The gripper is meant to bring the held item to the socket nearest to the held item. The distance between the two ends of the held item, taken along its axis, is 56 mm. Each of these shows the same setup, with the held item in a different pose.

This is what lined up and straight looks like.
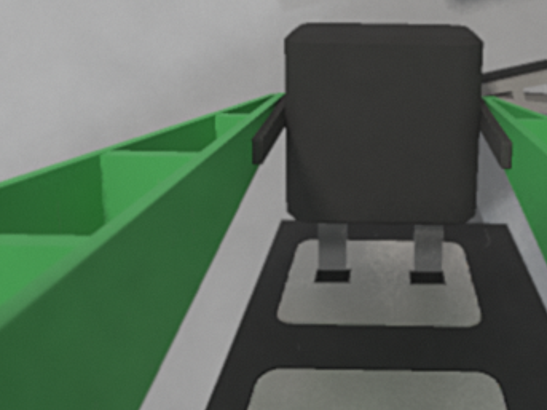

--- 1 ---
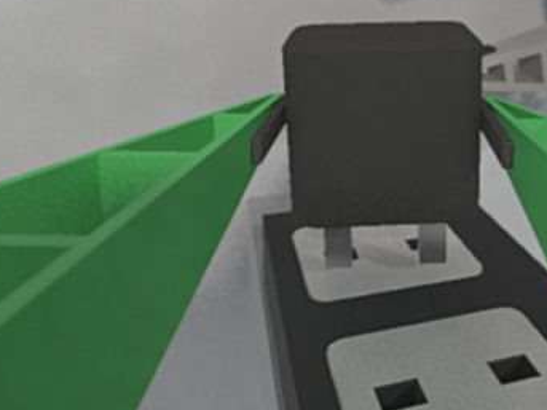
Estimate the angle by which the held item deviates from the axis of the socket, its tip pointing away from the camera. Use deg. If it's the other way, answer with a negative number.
3.3
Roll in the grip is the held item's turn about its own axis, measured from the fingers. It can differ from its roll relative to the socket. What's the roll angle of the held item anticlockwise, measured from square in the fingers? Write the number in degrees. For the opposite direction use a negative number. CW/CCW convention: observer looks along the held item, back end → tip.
2.9
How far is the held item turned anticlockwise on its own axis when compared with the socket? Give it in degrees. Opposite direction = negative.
-14.3
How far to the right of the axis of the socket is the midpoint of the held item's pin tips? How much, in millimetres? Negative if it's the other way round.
0.7
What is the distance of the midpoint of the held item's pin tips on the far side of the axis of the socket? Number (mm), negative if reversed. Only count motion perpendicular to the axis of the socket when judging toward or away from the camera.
-11.1
